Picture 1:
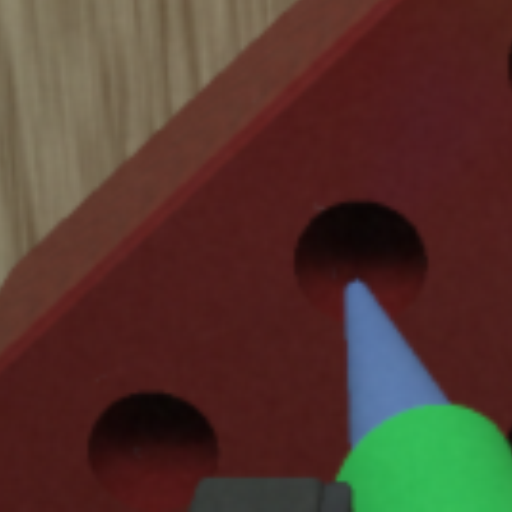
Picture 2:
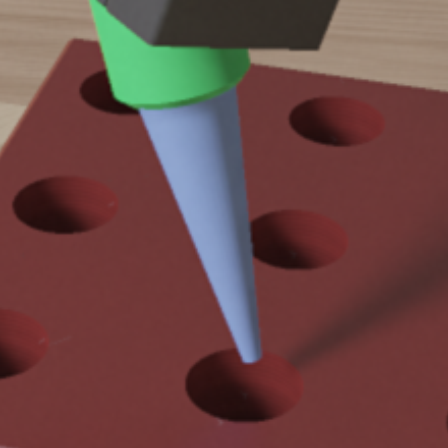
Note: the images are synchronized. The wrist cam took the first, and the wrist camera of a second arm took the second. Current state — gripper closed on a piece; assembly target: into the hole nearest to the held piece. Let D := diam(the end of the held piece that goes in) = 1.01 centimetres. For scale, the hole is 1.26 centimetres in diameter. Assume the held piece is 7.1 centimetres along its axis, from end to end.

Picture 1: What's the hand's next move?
Swing the piece's back end 15.2 degrees to the left and 10.0 degrees away from the viewer, pivoting on its tip. Then slide it straight in.
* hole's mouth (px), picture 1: (360, 262)
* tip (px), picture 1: (356, 292)
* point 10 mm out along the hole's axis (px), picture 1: (344, 328)
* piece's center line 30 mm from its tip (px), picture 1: (420, 486)
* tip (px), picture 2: (252, 357)
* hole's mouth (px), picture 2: (244, 384)
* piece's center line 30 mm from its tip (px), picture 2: (186, 92)
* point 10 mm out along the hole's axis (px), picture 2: (247, 308)
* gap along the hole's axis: 3 mm
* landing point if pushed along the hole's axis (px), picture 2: (251, 381)
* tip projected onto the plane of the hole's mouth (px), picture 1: (360, 271)
